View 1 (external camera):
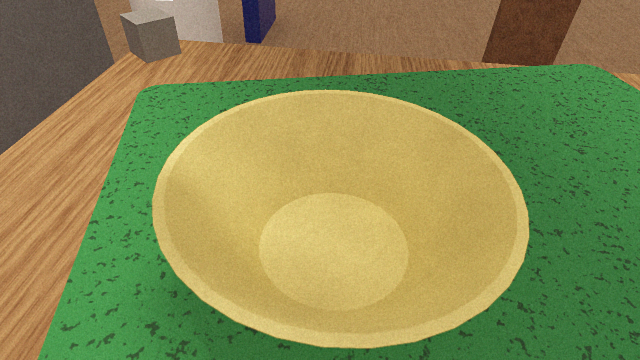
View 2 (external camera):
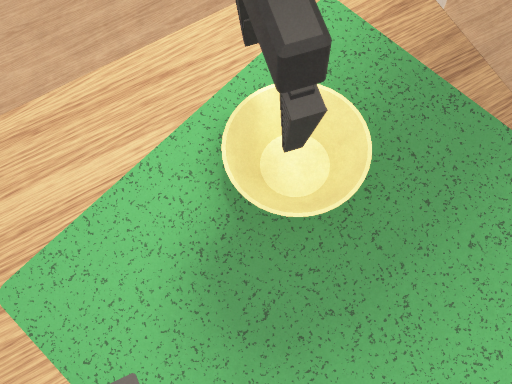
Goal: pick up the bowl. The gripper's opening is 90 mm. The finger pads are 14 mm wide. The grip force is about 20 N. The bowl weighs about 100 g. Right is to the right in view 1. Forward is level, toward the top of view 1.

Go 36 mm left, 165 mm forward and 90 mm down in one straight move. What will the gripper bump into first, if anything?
Nothing
